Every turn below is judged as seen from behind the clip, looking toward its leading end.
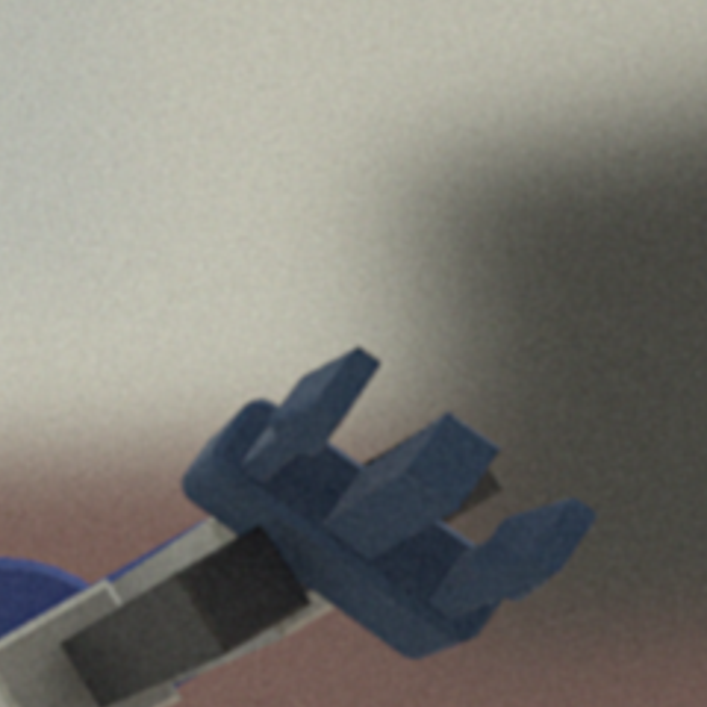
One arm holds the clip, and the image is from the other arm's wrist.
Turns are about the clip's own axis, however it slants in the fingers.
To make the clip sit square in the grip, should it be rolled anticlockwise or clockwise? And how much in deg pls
Anticlockwise, 21.9°
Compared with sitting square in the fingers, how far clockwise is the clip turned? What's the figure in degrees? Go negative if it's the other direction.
+21.9
